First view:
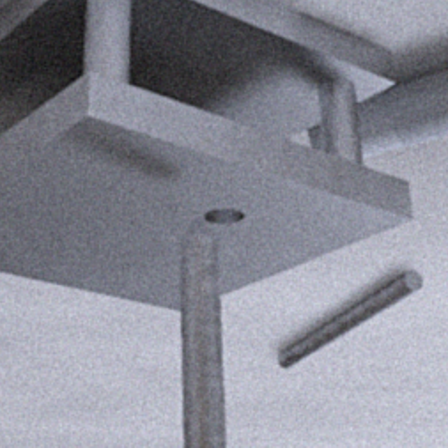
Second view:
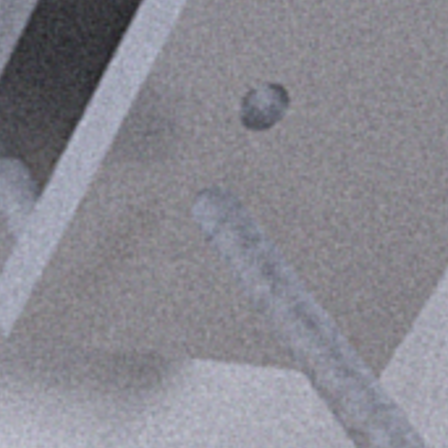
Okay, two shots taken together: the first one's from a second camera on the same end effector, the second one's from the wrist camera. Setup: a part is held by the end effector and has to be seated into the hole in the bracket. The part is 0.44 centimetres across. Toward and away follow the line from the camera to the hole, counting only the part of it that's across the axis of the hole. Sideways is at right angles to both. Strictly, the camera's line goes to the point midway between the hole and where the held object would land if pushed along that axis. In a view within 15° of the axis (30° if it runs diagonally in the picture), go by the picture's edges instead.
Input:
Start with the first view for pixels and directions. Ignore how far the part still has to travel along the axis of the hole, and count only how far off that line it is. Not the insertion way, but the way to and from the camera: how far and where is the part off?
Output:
8.5 mm too close to the camera
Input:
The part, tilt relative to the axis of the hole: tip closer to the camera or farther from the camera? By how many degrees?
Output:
2.5 deg farther
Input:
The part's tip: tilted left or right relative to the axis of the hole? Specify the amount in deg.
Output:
0.7 deg left
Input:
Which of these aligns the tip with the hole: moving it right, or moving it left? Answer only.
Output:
Right
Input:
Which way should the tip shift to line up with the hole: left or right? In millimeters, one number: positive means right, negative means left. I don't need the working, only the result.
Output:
+3.0
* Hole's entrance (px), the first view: [224, 216]
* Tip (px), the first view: [198, 220]
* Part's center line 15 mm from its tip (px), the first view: [202, 353]
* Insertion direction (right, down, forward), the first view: [-0.01, -0.85, 0.53]
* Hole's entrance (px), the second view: [264, 107]
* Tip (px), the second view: [202, 191]
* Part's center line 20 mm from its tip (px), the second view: [306, 332]
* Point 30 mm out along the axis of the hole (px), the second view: [446, 307]
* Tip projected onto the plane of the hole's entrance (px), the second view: [183, 168]
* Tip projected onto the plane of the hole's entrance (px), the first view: [197, 189]
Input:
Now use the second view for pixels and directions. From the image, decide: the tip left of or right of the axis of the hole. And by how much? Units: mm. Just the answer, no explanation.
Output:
9.0 mm left
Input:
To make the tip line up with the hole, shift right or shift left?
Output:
Right
